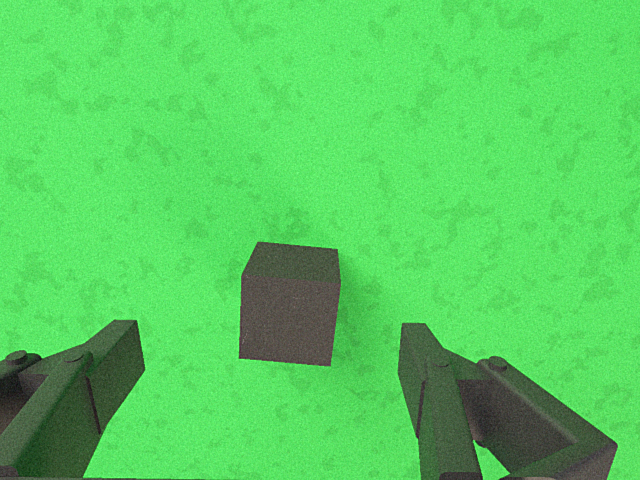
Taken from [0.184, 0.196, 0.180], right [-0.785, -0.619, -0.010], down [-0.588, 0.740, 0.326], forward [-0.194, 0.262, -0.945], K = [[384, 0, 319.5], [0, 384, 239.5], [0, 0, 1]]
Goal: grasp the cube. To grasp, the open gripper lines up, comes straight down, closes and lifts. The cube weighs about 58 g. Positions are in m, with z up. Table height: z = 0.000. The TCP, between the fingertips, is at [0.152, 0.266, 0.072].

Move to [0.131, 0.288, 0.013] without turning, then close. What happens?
It's held firmly, and lifts cleanly.

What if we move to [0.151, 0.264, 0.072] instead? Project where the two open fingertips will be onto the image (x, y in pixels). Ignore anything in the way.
[145, 342] and [403, 345]

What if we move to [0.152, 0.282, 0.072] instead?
[118, 376] and [367, 380]
